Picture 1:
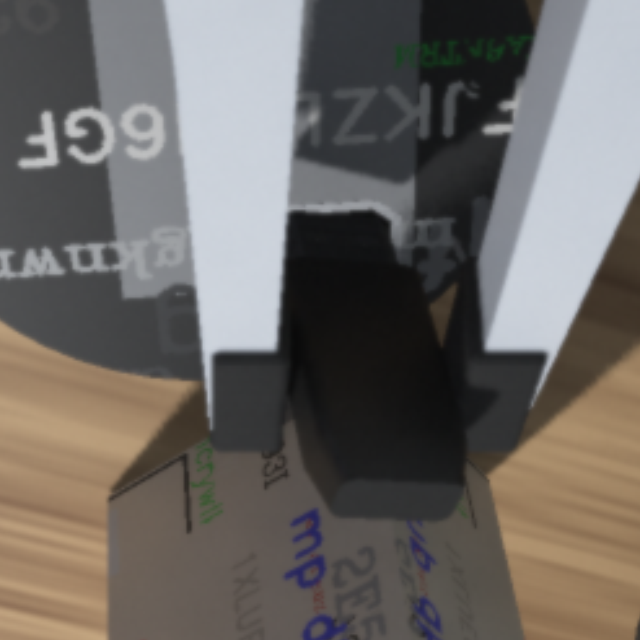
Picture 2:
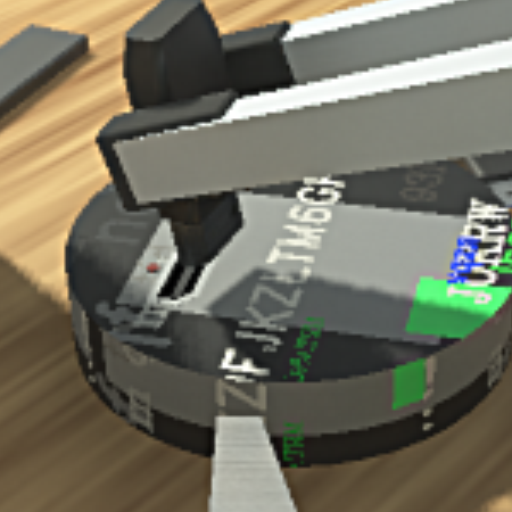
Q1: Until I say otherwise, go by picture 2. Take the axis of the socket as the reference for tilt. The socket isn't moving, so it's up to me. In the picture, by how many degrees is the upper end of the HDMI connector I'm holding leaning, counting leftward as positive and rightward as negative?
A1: 8°

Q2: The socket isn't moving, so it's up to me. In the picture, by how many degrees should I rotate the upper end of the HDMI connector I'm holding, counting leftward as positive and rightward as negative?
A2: -8°

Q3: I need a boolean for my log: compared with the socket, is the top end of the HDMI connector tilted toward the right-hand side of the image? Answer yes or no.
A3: no

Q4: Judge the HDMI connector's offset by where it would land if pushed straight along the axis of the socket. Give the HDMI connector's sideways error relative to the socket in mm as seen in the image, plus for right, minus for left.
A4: +5 mm

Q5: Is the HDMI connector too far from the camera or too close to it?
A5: Too close to the camera, by 1 mm.

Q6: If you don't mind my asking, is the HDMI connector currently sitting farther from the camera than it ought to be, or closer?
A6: closer

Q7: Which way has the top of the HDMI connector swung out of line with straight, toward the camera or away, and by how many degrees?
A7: Toward the camera, 2°

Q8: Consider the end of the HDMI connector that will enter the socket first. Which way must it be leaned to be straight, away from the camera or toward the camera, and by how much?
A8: Toward the camera, 2°

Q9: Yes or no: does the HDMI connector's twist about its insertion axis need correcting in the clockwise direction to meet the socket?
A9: No
